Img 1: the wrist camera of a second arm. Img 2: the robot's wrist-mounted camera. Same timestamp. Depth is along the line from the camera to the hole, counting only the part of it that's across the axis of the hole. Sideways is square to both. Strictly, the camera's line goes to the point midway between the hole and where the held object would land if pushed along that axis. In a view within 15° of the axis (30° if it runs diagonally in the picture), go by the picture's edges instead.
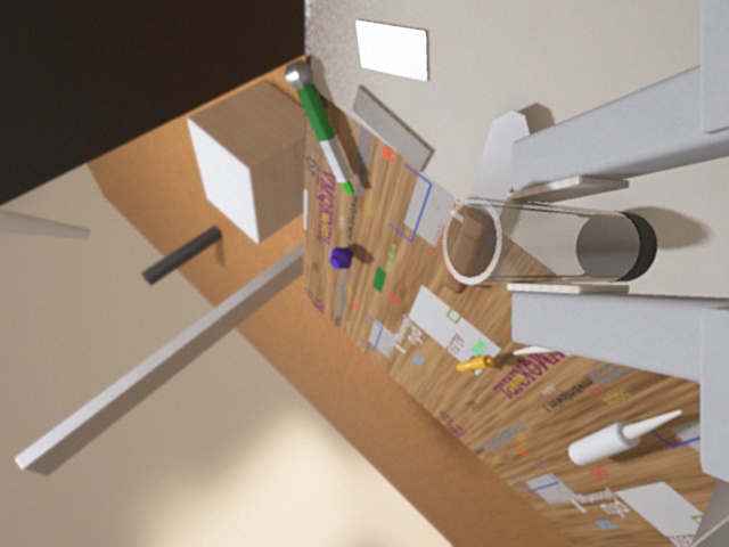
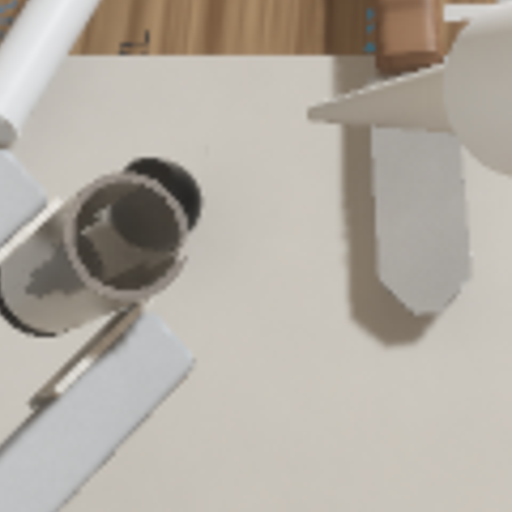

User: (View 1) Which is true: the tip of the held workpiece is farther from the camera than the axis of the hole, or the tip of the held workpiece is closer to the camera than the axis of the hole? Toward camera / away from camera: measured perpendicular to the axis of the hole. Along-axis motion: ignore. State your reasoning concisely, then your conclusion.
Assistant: View 1: tip at [89, 234], hole at [469, 240]
View 2: tip at [313, 113], hole at [127, 235]
Let g be the gap along the axis, d the offset away from view 1's camera, and s the offset downward in view 1
s ≈ 1.5 mm
In view 1 it looks 53.3 mm out along the axis: 0.75 g + 0.66 d - 0.01 s = 53.3
In view 2 it looks 23.3 mm out along the axis: 0.31 g + 0.94 d - 0.15 s = 23.3
Solving: g = 69.1 mm, d = 2.2 mm
Answer: farther

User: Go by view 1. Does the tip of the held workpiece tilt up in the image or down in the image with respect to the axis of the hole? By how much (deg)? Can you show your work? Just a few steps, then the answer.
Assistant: Tip at [89, 234]
10 mm back along its center line: [1, 220]
If it were straight, that would be at [2, 231]
The difference has a component of 10.7 px up in the image
At about 7.58 px/mm, that's 10.7 / 7.58 = 1.4 mm
Its rear end leans asin(1.4 / 10) = 8° that way, so its tip points down in the image
Answer: 8 degrees down

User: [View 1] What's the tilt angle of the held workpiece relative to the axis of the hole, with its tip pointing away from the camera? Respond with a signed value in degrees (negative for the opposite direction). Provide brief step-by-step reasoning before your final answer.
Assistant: Tip at [89, 234]
10 mm back along its center line: [1, 220]
If it were straight, that would be at [2, 231]
The difference has a component of 1.7 px closer to the camera
At about 1.67 px/mm, that's 1.7 / 1.67 = 1.0 mm
Its rear end leans asin(1.0 / 10) = 6° that way, so its tip points farther from the camera
Answer: 6
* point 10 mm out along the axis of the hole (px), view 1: [431, 239]
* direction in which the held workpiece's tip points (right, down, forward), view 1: [0.82, 0.13, 0.56]
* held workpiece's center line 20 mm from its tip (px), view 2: [394, 104]
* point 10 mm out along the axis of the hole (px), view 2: [148, 224]
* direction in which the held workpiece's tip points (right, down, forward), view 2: [-0.35, 0.04, 0.94]
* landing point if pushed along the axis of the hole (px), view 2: [131, 219]
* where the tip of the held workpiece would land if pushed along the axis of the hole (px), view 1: [463, 247]
